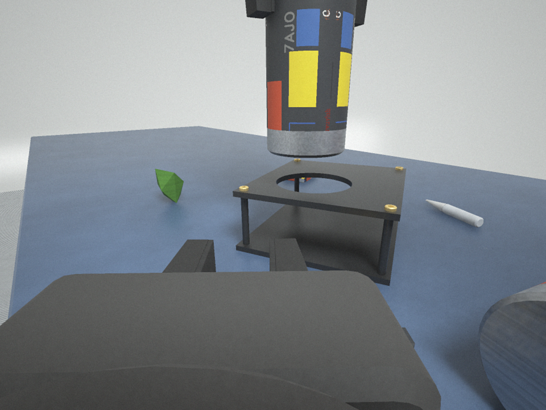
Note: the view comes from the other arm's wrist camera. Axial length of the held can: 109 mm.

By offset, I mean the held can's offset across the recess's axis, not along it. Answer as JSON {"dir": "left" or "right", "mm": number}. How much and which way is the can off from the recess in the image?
{"dir": "left", "mm": 6.7}
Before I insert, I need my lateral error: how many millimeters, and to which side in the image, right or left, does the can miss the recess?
6.7 mm, left
